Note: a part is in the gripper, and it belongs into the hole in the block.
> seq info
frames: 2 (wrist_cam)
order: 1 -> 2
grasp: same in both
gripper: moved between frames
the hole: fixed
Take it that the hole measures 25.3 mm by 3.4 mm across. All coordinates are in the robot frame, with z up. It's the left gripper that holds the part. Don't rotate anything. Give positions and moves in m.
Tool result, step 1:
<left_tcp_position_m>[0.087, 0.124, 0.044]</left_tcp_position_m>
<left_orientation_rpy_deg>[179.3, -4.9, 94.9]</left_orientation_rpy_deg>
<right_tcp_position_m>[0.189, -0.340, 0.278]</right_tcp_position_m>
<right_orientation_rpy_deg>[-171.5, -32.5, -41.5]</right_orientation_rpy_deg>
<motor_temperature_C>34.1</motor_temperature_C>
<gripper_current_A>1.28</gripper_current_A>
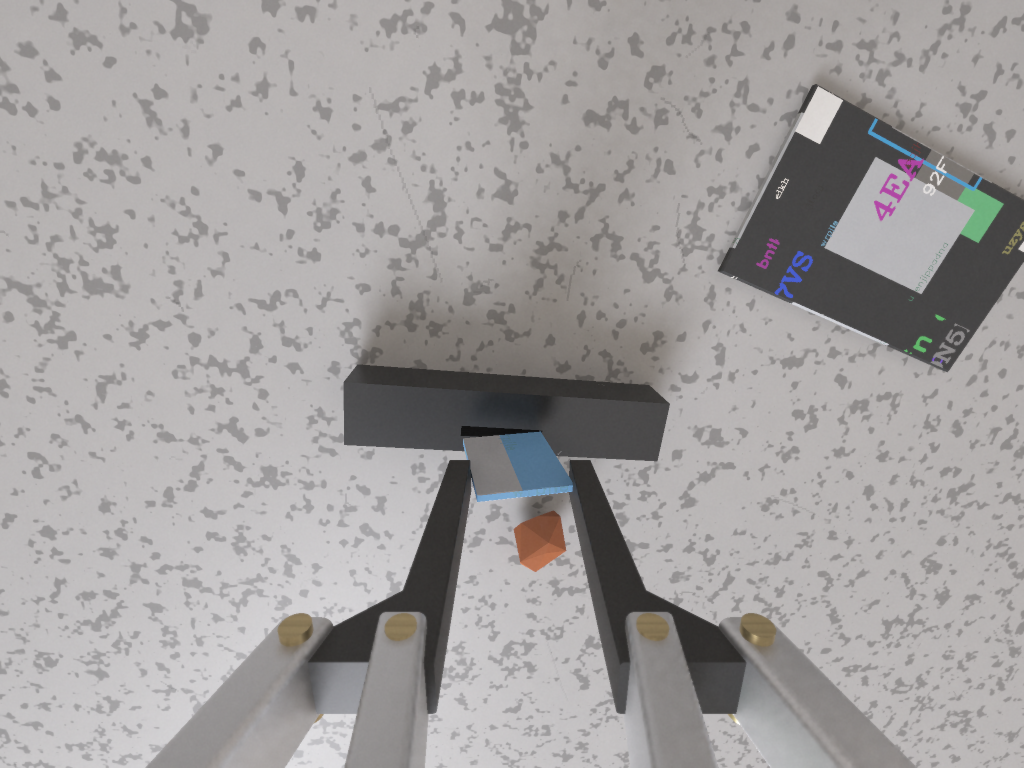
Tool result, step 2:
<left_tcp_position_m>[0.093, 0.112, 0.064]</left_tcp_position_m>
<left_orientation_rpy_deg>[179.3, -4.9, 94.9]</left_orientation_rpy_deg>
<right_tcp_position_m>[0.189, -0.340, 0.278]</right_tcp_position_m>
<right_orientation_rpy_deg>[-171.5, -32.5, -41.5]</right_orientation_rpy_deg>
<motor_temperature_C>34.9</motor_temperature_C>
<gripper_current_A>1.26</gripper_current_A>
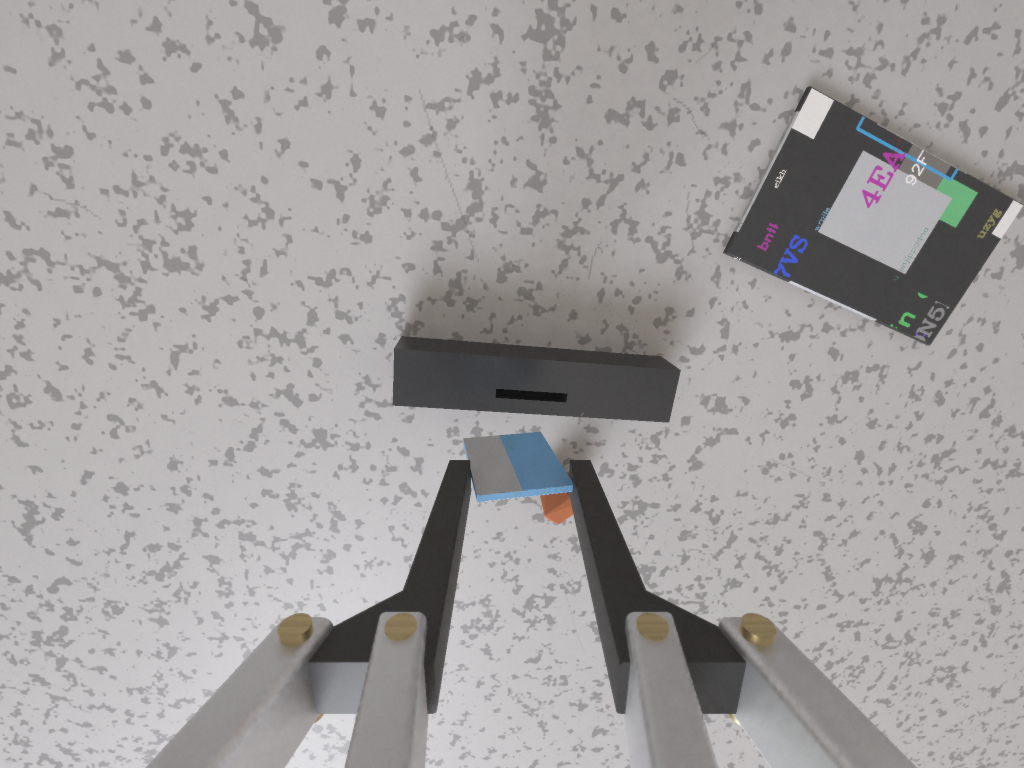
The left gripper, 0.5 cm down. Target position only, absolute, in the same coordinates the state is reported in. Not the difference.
[0.093, 0.112, 0.059]
